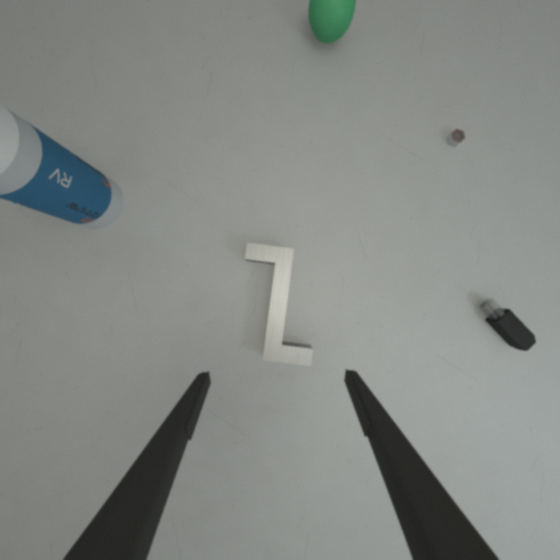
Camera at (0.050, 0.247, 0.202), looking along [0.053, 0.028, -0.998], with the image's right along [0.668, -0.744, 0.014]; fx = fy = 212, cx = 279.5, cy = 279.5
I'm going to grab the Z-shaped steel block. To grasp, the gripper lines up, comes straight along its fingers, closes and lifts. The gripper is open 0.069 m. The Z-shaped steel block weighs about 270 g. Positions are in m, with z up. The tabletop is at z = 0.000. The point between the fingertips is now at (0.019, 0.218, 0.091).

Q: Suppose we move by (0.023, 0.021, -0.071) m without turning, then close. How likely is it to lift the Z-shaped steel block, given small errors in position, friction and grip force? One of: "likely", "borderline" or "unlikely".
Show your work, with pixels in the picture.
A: Open fingertips: (237, 306) and (317, 305)
Their height above the table: 0.020 m
Way in: clear.
Between the pads: nothing. They close 0.004 m short of it.
Answer: unlikely

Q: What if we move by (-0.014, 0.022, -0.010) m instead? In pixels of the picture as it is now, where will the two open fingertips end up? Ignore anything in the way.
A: (169, 362) and (292, 360)
